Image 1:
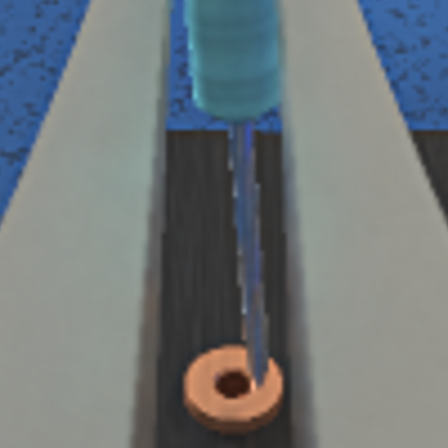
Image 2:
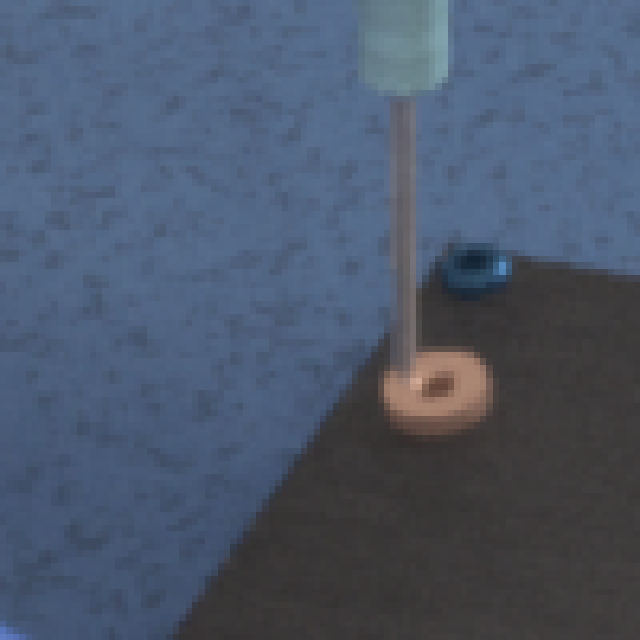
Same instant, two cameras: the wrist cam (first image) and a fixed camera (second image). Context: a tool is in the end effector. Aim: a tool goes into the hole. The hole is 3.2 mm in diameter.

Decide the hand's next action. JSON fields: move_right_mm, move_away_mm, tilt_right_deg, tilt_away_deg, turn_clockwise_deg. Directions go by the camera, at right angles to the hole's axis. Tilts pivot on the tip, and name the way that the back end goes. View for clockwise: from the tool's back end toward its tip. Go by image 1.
{"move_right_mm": -2.3, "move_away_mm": 1.7, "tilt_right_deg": 4, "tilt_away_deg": -7, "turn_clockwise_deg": 0}
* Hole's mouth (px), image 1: (233, 382)
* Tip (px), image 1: (259, 389)
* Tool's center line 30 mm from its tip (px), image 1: (239, 117)
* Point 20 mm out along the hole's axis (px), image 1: (234, 232)
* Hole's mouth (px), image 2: (435, 383)
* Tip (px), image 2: (404, 387)
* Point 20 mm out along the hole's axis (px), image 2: (399, 195)
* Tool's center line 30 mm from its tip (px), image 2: (402, 92)
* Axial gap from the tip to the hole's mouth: 1.1 mm
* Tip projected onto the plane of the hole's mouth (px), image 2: (406, 397)
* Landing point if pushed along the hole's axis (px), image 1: (259, 397)
